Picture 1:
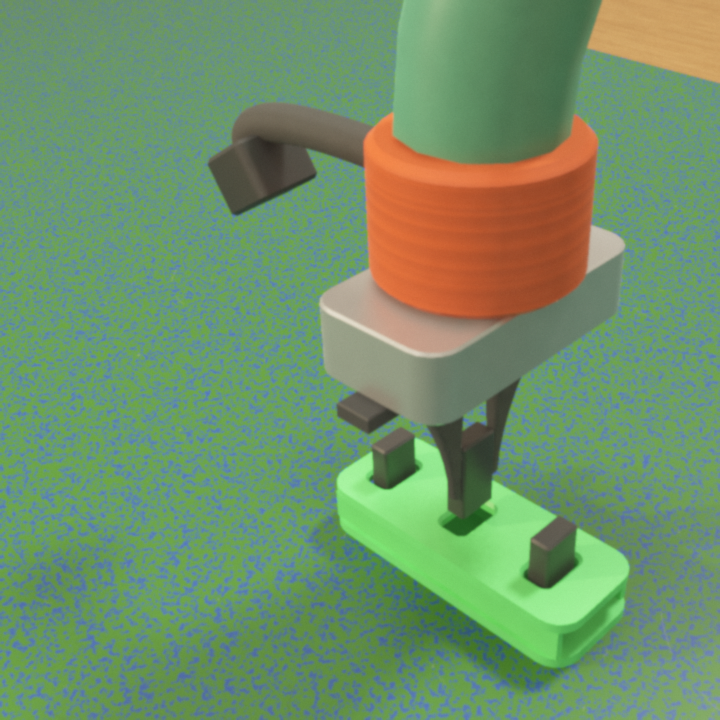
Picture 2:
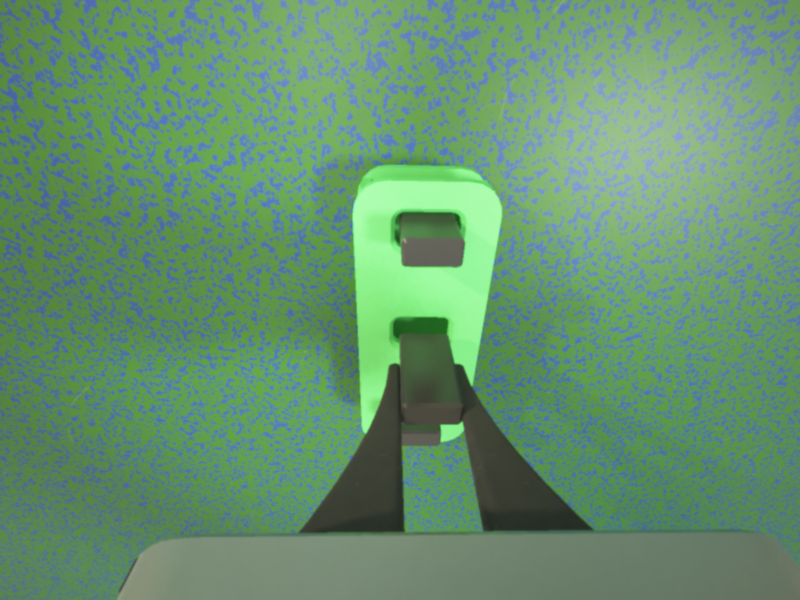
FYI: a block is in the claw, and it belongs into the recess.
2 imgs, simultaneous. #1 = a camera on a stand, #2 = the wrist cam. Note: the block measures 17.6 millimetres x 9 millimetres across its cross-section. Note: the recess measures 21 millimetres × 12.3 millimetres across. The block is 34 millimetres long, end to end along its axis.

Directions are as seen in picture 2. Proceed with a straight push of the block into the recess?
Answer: Yes. It's lined up and straight, so slide it straight in.
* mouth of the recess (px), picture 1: (468, 515)
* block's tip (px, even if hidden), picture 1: (469, 504)
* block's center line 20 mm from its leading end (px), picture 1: (470, 463)
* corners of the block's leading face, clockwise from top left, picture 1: (448, 510), (475, 490), (490, 499), (463, 519)
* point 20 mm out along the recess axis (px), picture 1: (468, 474)
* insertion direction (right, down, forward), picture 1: [0.05, 0.84, 0.54]
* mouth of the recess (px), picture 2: (421, 332)
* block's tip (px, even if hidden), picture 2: (423, 342)
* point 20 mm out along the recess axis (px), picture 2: (425, 370)
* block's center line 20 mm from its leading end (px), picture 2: (428, 382)
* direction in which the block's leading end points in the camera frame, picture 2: [-0.02, -0.53, 0.85]
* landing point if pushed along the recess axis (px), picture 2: (422, 333)
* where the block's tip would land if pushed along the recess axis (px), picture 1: (469, 515)
